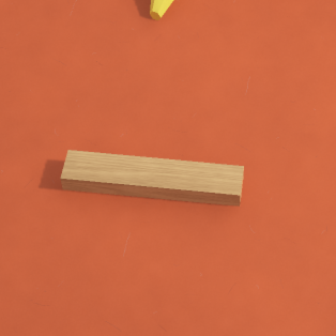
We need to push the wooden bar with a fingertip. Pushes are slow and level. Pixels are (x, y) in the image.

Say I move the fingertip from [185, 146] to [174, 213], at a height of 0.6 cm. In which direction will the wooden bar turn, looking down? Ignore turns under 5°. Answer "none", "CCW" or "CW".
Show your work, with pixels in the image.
In the image, it goes mostly down.
The center of mass is at [153, 177].
The push's line passes right of the center of mass.
Pushing down, right of the center of mass, turns it clockwise.
Answer: CW
